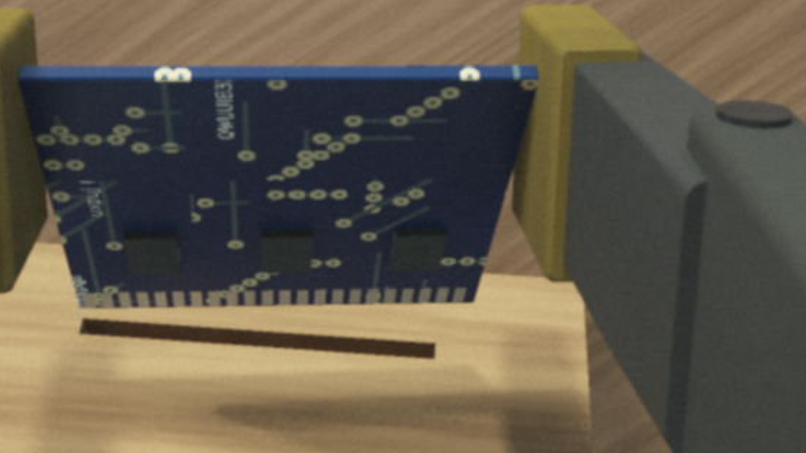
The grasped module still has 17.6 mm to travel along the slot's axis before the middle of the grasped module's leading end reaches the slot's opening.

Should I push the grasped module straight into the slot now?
No. Tilt the grasped module's tail end 4° away from the viewer, pivoting on its leading end. Twist it 7° clockwise, as seen from its tail end. Shift the grasped module 3 mm to the left and 5 mm away from the viewer. Then guide it straight in.

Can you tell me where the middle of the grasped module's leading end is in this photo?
(279, 300)

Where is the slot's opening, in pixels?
(257, 338)

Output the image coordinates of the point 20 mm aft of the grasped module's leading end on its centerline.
(280, 210)

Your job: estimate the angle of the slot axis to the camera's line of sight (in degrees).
30

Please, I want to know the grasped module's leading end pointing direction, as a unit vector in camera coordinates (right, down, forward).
[-0.06, 0.60, 0.80]

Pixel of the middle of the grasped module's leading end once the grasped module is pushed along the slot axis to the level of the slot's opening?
(283, 373)

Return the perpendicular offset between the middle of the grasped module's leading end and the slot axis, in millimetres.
6
